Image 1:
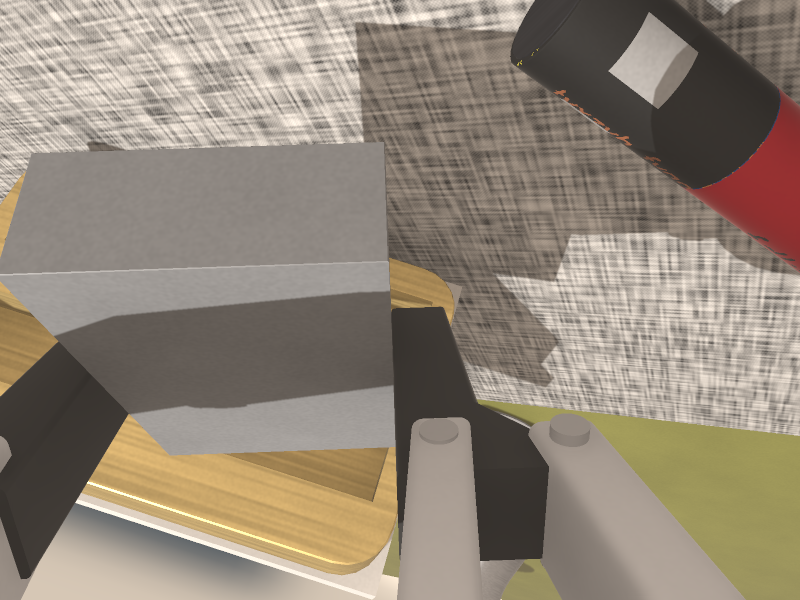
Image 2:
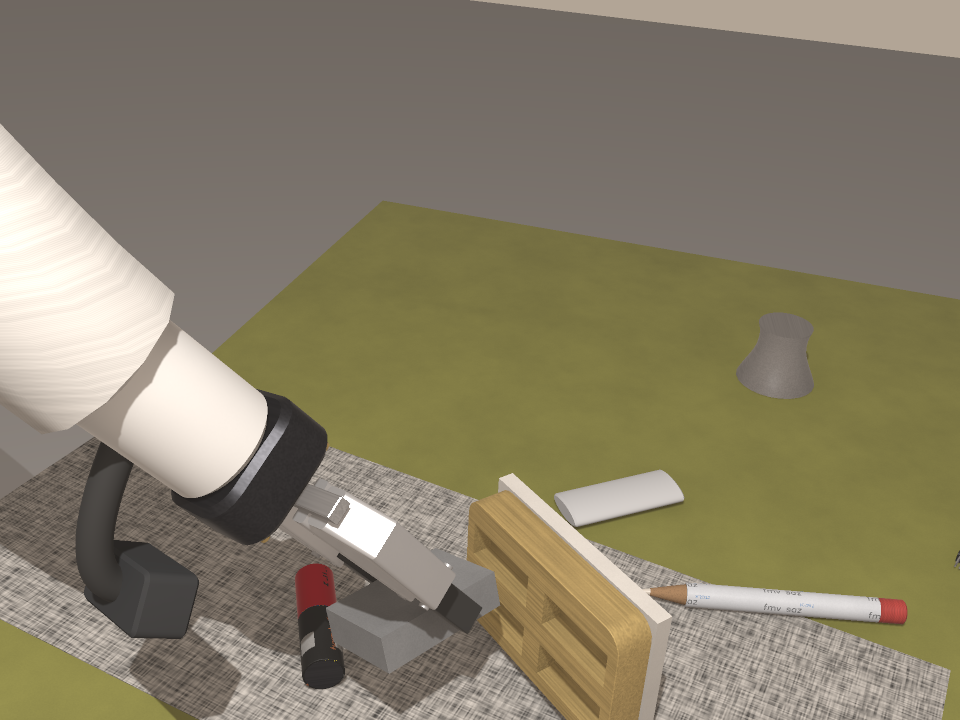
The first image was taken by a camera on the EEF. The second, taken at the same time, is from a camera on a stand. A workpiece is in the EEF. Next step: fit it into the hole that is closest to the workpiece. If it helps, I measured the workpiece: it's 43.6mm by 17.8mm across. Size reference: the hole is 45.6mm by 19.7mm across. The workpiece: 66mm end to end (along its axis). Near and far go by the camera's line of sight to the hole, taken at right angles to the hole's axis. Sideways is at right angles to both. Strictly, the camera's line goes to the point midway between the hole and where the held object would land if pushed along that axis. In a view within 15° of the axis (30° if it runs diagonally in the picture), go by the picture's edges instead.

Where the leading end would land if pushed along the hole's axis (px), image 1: (286, 435)
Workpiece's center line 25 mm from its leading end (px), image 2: (427, 598)
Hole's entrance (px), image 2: (499, 564)
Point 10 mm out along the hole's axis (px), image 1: (288, 413)
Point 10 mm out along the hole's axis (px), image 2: (482, 571)
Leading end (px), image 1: (285, 407)
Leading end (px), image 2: (467, 575)
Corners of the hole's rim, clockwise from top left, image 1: (210, 358), (397, 418), (372, 501), (174, 437)
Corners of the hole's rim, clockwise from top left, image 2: (474, 523), (528, 576), (525, 607), (473, 553)
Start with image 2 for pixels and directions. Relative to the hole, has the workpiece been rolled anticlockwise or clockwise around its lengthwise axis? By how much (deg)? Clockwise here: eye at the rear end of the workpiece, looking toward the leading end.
18.0 deg anticlockwise
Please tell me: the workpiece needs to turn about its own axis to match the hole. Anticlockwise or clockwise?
Clockwise
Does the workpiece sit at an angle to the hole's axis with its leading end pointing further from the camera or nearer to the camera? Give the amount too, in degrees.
5.7 deg further
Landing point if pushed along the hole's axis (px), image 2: (499, 561)
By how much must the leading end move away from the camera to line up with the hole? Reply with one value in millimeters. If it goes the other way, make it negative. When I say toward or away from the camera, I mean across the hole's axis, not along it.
1
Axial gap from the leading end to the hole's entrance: 19 mm
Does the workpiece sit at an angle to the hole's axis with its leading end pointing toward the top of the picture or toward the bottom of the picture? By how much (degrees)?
6.0 deg up
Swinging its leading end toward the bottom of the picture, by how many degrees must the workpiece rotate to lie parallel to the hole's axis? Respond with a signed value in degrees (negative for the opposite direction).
6.0
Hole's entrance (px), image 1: (289, 428)
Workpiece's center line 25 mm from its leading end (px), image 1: (262, 354)
